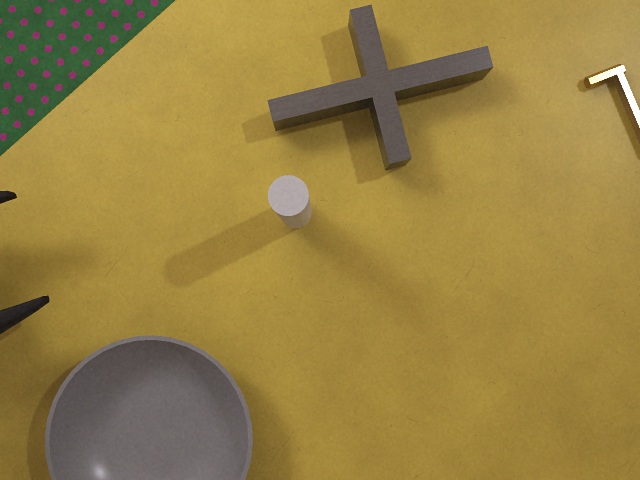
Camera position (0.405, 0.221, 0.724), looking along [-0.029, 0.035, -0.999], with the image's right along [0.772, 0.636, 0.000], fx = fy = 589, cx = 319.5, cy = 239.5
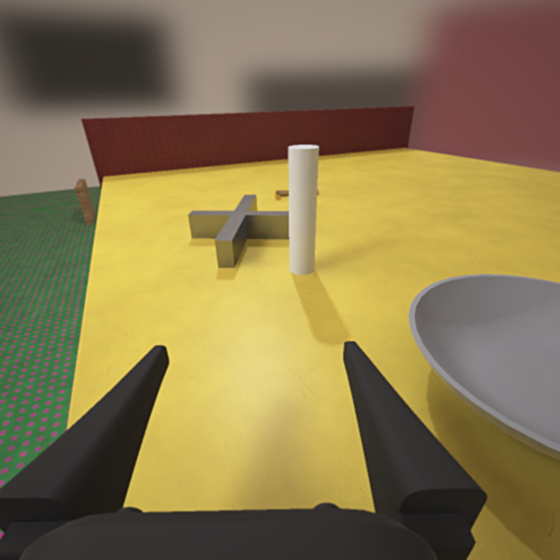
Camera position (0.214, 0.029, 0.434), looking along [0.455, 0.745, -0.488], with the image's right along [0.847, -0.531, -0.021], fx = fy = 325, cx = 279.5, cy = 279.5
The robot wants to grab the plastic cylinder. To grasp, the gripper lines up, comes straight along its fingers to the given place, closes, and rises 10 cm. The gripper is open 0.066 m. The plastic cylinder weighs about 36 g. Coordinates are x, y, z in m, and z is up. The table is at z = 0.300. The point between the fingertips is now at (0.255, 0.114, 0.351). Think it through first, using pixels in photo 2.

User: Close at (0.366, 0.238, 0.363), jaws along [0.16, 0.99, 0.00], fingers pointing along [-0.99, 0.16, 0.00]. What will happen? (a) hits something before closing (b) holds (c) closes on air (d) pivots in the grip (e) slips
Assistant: Open fingertips: (287, 190) and (325, 210)
Their height above the table: 0.063 m
Way in: clear.
The fingers overlap it by 0.011 m from their tips.
Width at the pads: 0.022 m
Once gripped, the pads press on it about 5° from head-on.
Weight: about 36 g
Center of mass: (302, 213)
The pads can hold that.
Answer: b
